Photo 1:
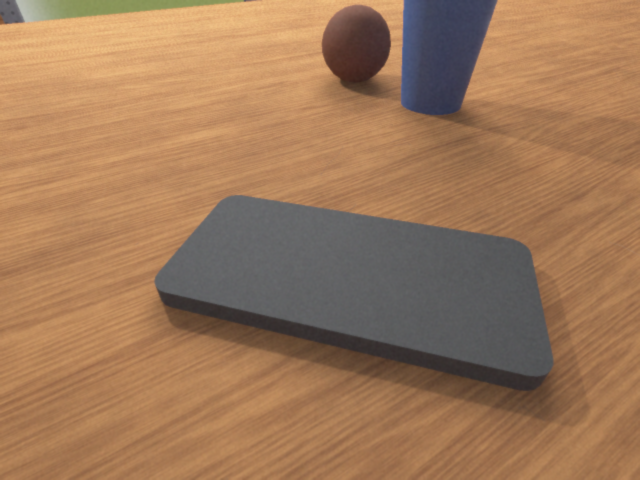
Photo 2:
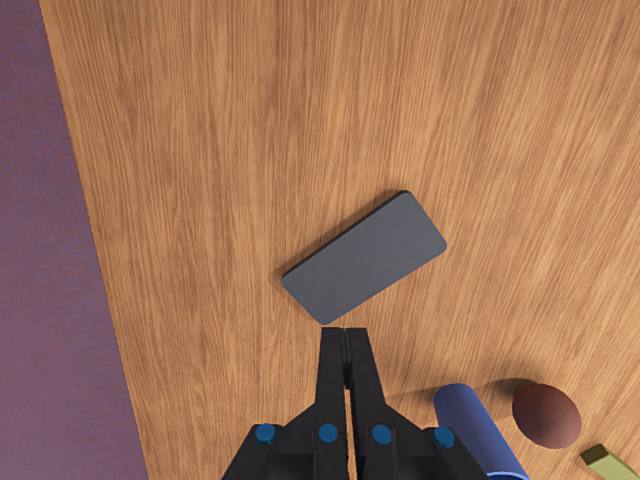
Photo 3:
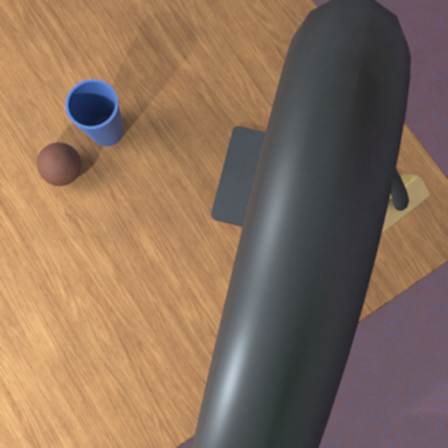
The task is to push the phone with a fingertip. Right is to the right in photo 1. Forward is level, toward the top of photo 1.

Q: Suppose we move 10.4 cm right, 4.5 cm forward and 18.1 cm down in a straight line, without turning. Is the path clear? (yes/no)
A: no
